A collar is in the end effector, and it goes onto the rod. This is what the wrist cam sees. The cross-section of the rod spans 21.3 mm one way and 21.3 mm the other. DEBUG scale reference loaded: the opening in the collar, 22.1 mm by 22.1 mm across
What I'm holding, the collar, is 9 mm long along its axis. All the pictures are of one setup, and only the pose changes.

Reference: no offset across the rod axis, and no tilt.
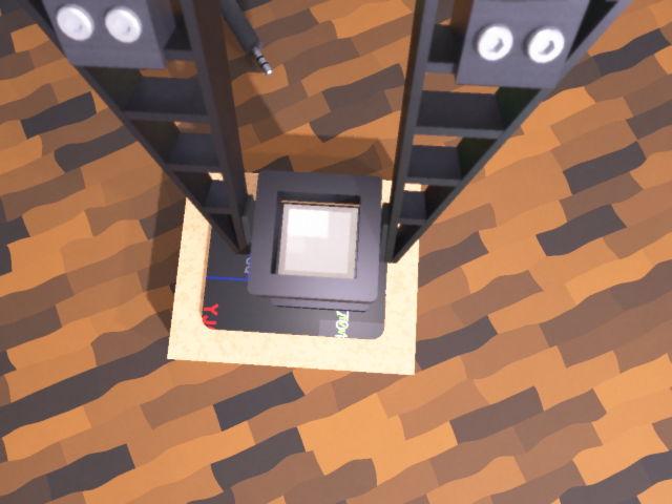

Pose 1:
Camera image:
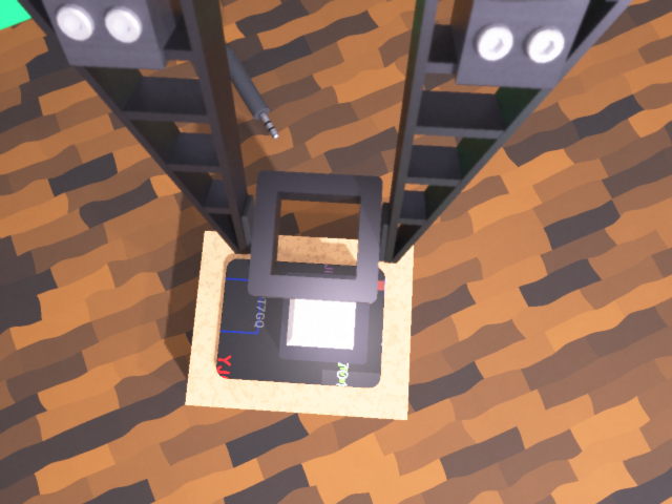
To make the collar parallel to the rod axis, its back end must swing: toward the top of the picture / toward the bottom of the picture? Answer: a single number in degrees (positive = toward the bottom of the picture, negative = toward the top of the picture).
-2

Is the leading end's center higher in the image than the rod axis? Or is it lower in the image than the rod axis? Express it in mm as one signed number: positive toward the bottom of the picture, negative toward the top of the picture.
-18.8

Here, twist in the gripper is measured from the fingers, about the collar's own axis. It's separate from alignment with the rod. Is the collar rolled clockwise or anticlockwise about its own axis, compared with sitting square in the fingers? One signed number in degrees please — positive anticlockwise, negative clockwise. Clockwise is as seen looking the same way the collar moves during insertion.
0

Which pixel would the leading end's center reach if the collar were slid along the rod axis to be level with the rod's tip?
[321, 254]

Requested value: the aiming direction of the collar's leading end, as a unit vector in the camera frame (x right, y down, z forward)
[0.02, 0.14, 0.99]

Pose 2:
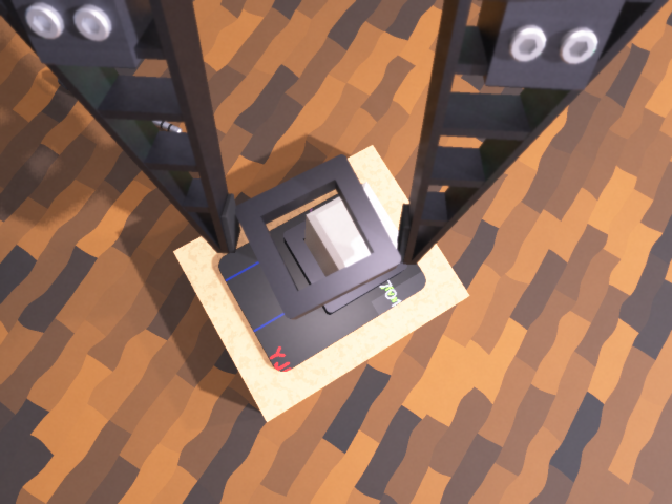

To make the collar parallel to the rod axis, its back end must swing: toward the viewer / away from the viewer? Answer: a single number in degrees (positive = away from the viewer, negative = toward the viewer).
+4

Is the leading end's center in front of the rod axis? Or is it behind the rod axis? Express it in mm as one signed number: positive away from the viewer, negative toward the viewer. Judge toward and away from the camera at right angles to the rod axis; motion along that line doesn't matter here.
-8.9

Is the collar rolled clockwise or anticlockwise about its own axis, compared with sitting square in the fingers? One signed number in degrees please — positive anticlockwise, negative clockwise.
+31

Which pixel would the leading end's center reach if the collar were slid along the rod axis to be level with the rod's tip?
[317, 245]

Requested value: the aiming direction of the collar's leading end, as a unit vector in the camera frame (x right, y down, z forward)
[0.02, 0.17, 0.98]

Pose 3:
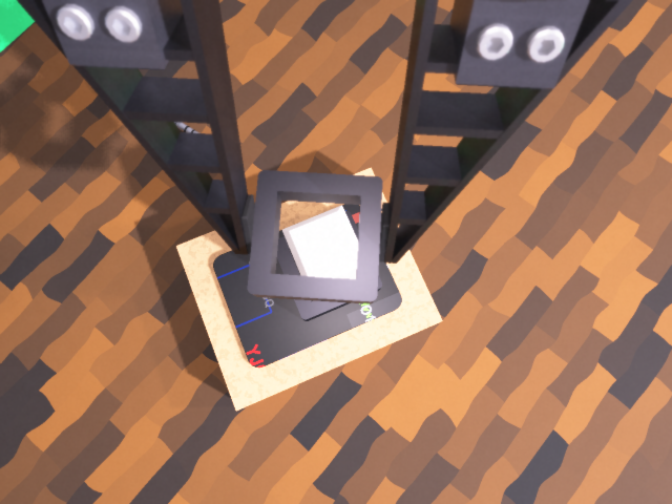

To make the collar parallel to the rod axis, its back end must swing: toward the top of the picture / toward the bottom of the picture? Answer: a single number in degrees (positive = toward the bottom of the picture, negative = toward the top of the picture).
-2

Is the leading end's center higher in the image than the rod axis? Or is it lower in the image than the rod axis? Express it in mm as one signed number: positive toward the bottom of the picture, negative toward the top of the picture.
+3.6

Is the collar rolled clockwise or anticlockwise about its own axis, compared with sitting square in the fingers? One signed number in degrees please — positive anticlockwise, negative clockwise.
0

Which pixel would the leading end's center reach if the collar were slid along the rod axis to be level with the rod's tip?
[320, 256]

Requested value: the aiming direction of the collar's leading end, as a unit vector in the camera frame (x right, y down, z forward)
[0.02, 0.17, 0.98]

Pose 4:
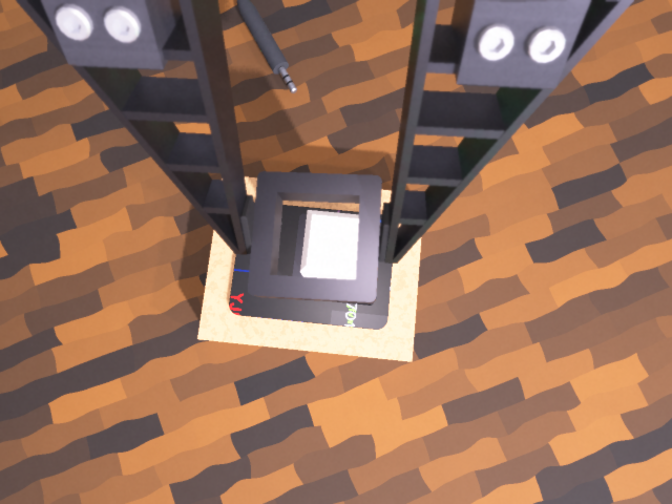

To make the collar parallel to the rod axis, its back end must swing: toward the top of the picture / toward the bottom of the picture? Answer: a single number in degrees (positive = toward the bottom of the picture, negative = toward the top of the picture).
-2

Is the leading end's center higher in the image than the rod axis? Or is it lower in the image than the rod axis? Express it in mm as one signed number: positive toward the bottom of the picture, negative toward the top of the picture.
+4.6

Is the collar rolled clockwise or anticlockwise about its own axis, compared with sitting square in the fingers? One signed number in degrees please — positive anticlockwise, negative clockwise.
0

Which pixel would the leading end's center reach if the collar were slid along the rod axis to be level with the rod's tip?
[323, 256]

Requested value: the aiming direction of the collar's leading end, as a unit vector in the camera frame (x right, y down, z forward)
[0.08, 0.15, 0.99]

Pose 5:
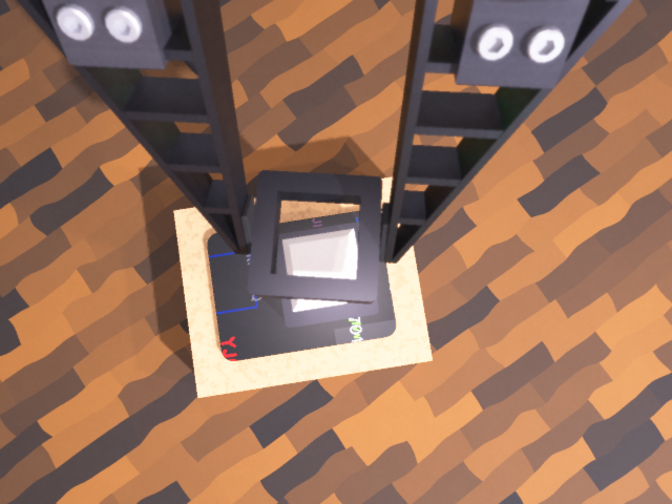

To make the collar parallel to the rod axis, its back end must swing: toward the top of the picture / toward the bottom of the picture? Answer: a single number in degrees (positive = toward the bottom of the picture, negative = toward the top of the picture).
+5

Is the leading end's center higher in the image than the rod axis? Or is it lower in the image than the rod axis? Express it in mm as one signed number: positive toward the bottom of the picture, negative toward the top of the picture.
-7.7

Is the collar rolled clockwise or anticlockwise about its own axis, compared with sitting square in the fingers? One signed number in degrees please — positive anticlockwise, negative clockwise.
0

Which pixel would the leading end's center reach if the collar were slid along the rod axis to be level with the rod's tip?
[318, 243]

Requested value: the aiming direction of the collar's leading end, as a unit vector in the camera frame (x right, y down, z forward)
[0.02, 0.17, 0.98]
